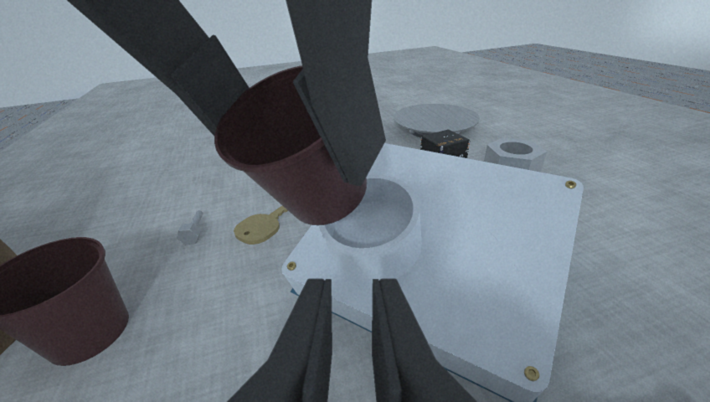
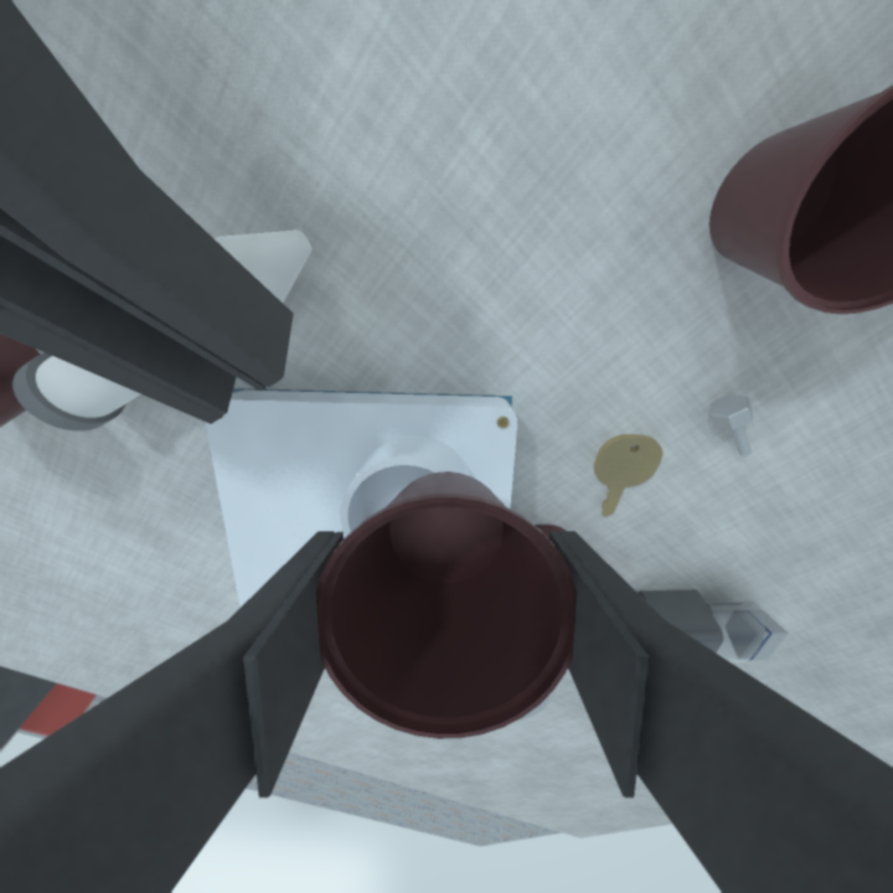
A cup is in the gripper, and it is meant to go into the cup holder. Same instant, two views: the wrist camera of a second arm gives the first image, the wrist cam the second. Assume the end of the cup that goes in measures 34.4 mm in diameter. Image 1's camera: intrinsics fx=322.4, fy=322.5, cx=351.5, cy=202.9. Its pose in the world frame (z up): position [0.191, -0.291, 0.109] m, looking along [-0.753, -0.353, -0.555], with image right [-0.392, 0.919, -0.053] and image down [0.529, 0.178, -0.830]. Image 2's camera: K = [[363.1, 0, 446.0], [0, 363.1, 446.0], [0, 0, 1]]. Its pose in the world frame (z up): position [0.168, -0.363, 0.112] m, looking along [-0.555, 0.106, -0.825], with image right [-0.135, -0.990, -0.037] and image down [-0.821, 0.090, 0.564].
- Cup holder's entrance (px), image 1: [367, 210]
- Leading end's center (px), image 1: [327, 189]
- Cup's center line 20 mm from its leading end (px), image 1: [307, 157]
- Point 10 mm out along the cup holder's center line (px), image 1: [363, 194]
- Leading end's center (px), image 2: [446, 529]
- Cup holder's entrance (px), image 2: [407, 521]
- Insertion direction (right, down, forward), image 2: [0.03, -0.31, 0.95]
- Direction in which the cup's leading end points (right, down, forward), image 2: [0.00, -0.17, 0.99]
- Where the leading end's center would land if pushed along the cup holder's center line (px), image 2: [447, 506]
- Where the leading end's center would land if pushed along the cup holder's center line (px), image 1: [335, 211]
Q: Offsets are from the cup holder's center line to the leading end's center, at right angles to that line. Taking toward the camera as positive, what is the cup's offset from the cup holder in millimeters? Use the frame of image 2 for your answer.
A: 7.9 mm
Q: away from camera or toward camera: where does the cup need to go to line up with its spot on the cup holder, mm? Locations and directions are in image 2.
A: away from camera, 7.9 mm
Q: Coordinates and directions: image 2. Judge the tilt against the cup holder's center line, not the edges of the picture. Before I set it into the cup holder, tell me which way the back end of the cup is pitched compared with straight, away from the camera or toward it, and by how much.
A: Toward the camera by 8.4°
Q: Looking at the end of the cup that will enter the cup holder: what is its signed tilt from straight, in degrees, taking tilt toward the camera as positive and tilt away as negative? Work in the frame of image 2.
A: -8.4°
